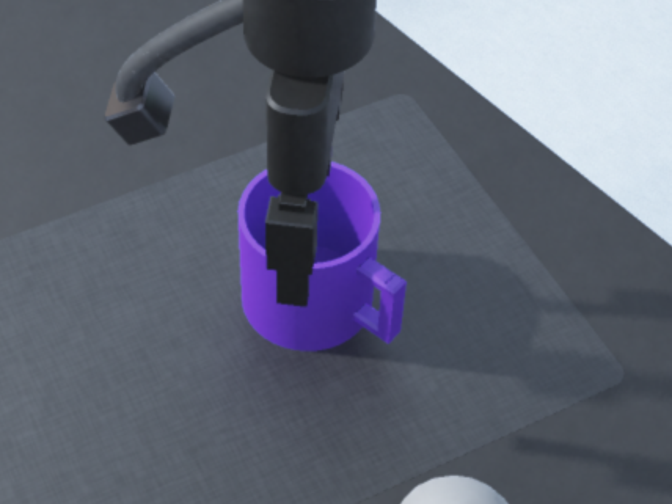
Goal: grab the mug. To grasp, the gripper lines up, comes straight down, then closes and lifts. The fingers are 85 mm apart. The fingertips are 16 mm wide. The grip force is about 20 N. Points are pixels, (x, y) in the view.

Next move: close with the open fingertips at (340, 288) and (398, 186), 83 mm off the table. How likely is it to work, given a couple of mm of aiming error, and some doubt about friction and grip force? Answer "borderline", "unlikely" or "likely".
unlikely
